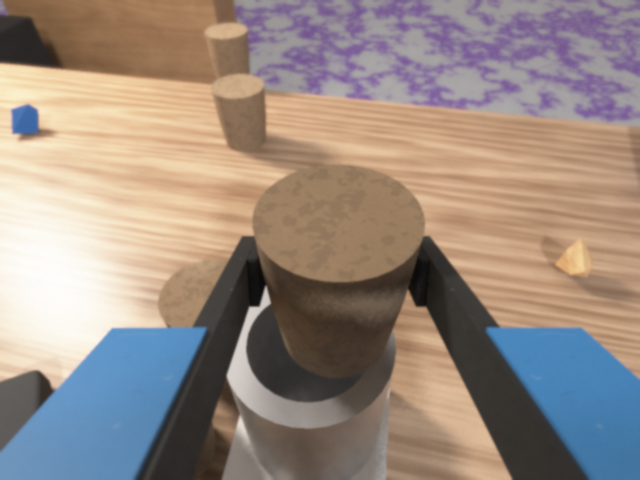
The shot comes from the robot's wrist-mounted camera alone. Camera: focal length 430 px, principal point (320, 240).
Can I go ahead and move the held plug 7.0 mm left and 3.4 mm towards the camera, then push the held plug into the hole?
Yes. It's already straight, so go ahead.
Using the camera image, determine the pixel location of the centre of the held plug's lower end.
(335, 329)
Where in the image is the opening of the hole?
(309, 340)
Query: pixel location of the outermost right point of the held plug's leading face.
(387, 328)
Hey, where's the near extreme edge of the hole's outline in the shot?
(308, 402)
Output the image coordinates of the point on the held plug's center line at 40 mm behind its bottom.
(337, 221)
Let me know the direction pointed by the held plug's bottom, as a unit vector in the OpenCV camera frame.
[0.01, 0.70, 0.71]
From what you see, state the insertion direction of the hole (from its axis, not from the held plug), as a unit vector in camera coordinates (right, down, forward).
[0.01, 0.70, 0.71]
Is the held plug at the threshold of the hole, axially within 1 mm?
yes
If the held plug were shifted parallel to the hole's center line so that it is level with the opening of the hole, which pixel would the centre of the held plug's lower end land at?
(335, 329)
